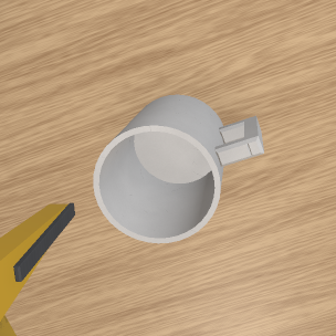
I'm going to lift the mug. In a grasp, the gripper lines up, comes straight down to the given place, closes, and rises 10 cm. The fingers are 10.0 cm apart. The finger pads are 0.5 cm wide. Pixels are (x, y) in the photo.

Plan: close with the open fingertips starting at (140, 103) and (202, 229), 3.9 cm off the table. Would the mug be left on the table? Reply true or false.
false
